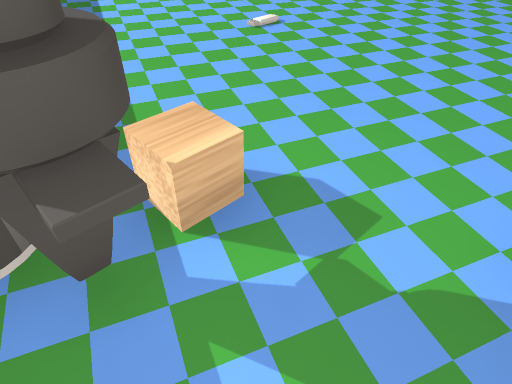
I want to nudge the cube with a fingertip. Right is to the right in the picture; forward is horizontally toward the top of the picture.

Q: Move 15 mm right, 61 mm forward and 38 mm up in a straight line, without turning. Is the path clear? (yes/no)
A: no
